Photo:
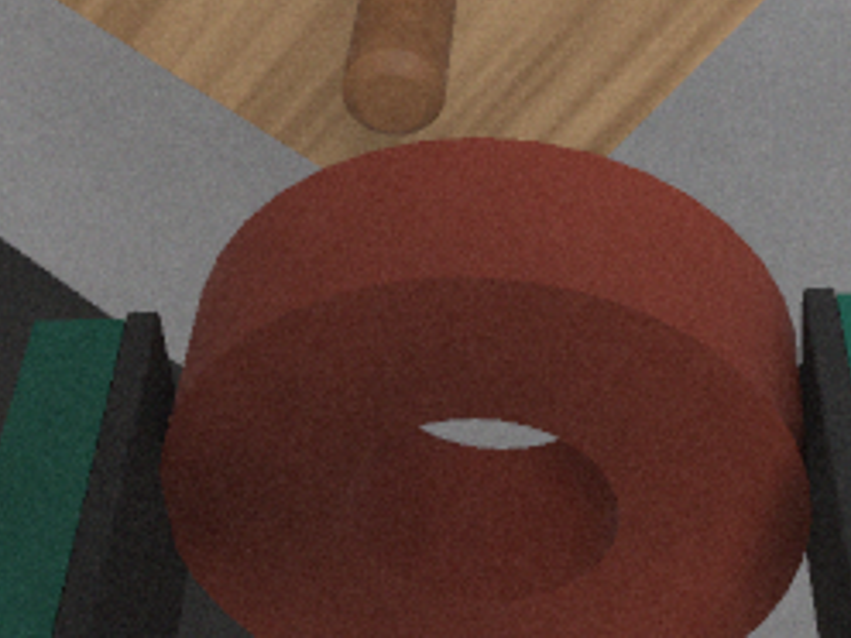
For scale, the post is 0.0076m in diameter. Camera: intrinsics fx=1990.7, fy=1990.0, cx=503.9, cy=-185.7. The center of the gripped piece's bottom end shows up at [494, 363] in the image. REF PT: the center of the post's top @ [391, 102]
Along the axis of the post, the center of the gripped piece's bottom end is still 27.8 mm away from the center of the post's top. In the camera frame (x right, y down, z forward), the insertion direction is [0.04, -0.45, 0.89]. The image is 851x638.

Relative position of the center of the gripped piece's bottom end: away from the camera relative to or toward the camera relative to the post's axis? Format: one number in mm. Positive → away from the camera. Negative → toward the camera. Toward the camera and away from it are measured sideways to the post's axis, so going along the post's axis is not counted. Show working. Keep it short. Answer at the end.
Leading end at [494, 363], post at [391, 102]
Gap along the axis ≈ 27.8 mm
Pushed straight on, it lands at [512, 92]
Its miss has a component of 24.2 px toward the camera
Scale that way ≈ 11.47 px/mm
Offset = 24.2 / 11.47 = 2.1 mm
So: -2.1
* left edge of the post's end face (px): [357, 99]
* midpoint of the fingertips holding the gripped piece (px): [488, 399]
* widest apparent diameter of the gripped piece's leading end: 601 px
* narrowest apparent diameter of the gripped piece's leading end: 420 px
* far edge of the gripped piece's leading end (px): [467, 555]
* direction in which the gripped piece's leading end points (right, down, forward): [0.06, -0.53, 0.85]
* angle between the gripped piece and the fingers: 3°
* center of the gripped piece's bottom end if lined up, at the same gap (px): [348, 374]
